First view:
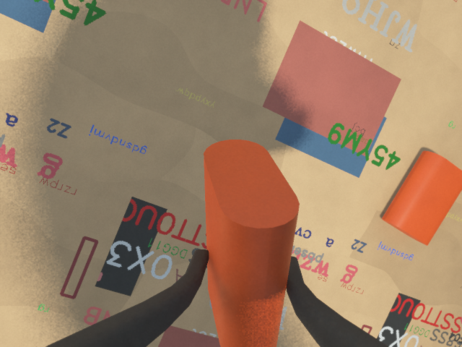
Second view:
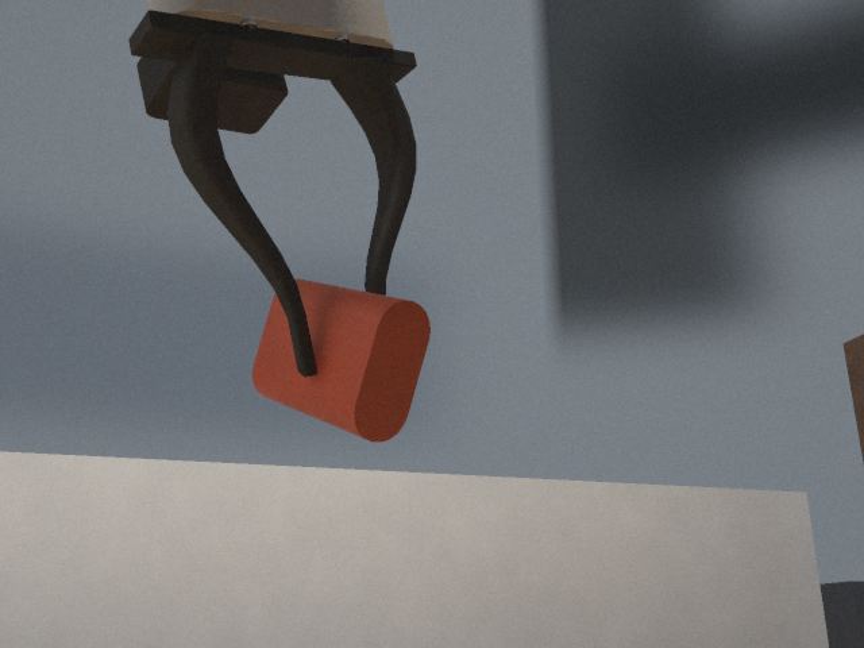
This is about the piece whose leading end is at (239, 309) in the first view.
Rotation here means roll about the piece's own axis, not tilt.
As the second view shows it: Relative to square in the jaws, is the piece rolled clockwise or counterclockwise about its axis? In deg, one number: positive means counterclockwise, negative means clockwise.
-18
